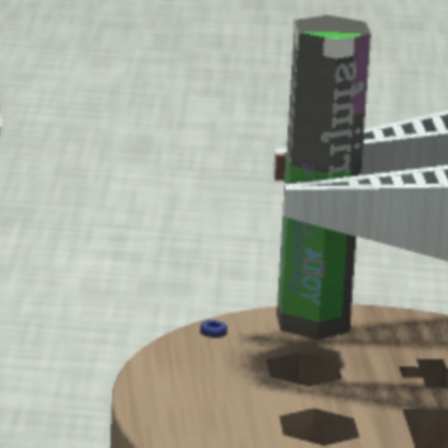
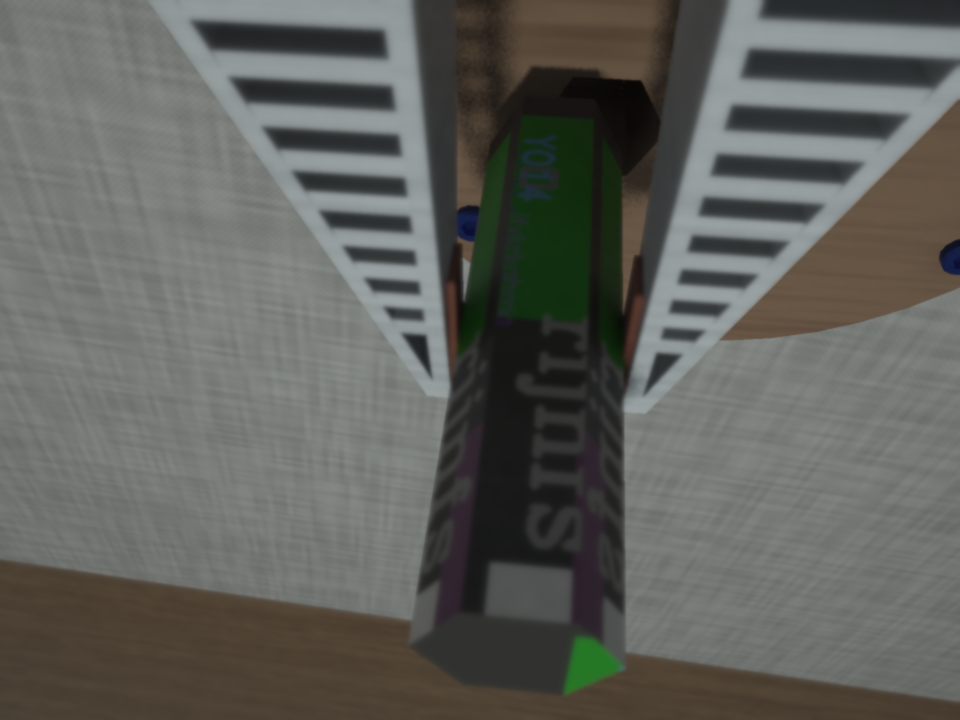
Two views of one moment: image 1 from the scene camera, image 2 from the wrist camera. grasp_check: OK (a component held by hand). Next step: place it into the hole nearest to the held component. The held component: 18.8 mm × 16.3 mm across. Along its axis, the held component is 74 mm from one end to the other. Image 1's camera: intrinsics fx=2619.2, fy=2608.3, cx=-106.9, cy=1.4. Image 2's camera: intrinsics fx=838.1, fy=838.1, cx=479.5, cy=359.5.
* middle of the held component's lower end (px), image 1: (312, 323)
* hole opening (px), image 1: (304, 369)
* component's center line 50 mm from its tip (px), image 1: (326, 125)
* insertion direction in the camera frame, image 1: [-0.01, 0.96, 0.29]
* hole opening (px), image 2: (601, 128)
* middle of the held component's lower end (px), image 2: (555, 147)
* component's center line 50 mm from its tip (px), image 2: (533, 432)
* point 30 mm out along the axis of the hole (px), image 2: (598, 264)
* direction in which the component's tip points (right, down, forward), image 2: [0.10, -0.76, 0.64]
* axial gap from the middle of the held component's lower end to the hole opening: 8.7 mm
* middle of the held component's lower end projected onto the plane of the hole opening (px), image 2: (558, 113)
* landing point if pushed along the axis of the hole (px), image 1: (310, 357)

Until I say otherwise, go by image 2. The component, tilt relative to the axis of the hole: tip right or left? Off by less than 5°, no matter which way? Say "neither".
neither

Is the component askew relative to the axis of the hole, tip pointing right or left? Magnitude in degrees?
0°
